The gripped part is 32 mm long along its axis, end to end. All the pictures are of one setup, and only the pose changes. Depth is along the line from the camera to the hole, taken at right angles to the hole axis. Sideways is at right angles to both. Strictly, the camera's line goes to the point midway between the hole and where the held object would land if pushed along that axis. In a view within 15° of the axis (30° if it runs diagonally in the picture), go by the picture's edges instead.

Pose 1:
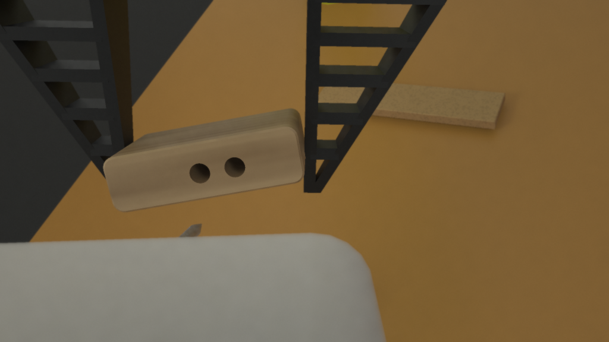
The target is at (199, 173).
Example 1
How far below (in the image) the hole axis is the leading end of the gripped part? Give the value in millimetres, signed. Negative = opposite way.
+6.7
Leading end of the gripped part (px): (201, 224)
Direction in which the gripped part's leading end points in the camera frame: [0.17, -0.24, 0.96]

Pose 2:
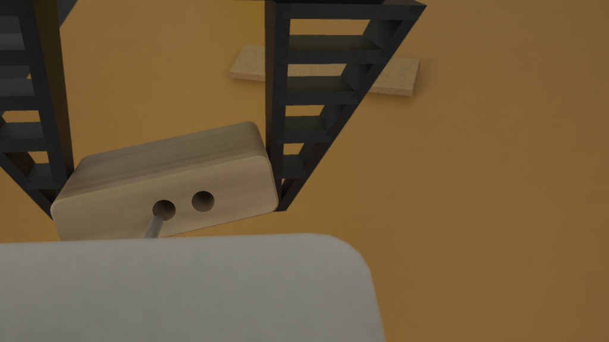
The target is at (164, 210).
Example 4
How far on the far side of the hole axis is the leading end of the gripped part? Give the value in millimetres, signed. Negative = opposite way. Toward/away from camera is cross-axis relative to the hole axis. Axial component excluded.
+0.9
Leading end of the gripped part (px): (160, 214)
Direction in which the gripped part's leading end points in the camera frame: [-0.07, -0.33, 0.94]

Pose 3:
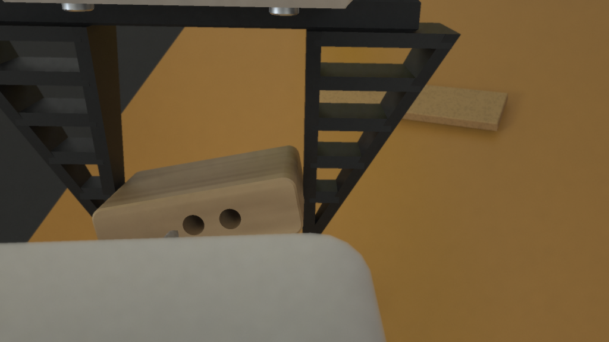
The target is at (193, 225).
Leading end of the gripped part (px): (177, 231)
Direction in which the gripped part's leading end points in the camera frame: [0.01, -0.17, 0.98]

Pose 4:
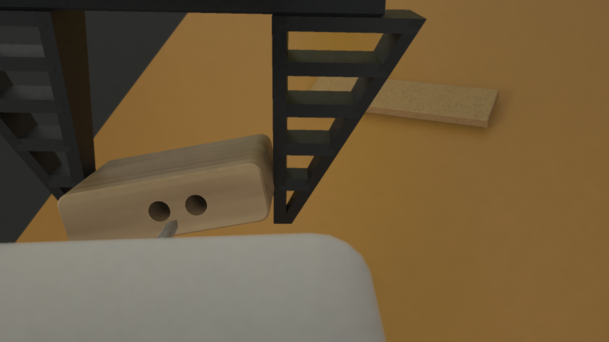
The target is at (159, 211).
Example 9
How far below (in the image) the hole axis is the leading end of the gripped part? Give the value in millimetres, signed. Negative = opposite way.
+0.1
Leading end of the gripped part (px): (176, 220)
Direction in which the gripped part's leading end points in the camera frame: [0.01, -0.27, 0.96]

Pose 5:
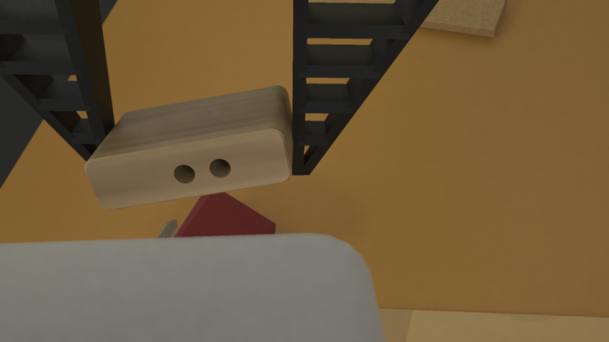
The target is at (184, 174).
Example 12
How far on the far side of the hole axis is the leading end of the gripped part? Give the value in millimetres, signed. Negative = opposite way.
+3.8
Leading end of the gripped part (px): (176, 219)
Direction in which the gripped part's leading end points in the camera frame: [0.01, -0.28, 0.96]

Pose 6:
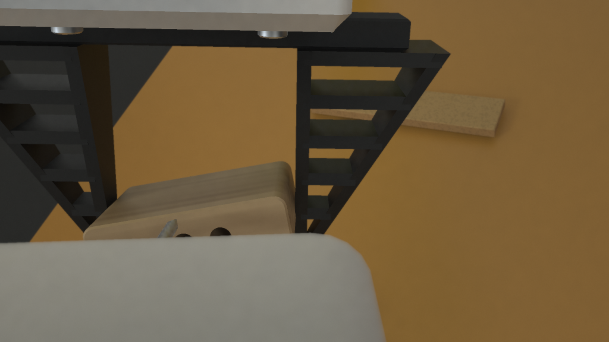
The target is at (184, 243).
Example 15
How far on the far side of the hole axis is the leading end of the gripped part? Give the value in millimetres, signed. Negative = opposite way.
-5.4
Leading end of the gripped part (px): (176, 219)
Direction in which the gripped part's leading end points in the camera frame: [0.01, -0.28, 0.96]

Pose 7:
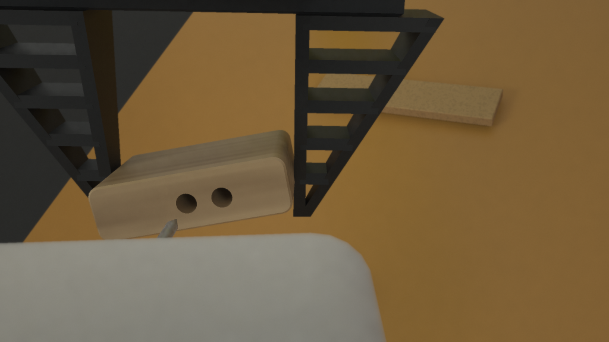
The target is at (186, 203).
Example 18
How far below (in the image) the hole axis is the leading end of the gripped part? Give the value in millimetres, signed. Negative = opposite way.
0.0
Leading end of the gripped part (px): (176, 219)
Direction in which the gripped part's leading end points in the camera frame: [0.01, -0.28, 0.96]

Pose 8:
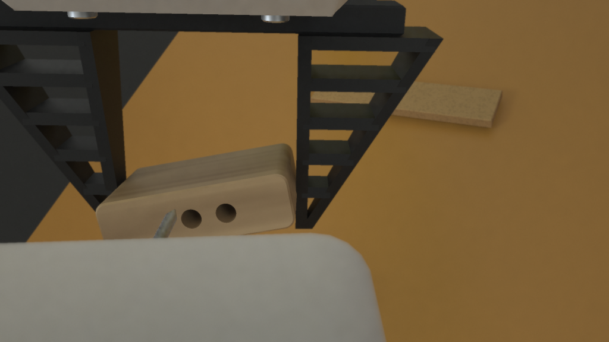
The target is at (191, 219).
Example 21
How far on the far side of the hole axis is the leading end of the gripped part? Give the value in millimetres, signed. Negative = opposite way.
-5.1
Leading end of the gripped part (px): (174, 209)
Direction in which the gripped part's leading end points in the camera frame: [0.01, -0.37, 0.93]
